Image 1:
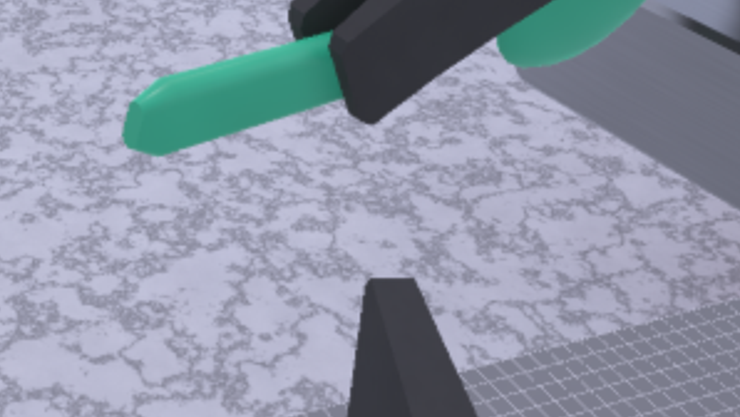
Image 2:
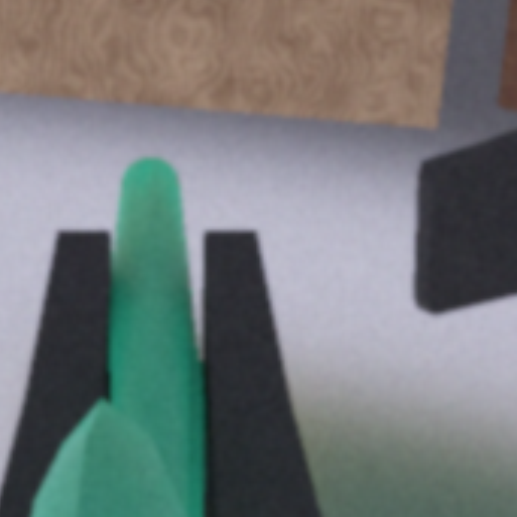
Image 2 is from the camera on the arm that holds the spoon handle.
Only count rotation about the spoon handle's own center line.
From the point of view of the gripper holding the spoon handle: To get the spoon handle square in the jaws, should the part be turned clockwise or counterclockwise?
Clockwise
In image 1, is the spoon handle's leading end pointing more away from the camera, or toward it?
Toward
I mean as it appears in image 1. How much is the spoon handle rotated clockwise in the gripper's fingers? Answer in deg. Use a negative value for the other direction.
7
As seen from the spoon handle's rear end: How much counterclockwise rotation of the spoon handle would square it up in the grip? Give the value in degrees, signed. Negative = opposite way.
-7
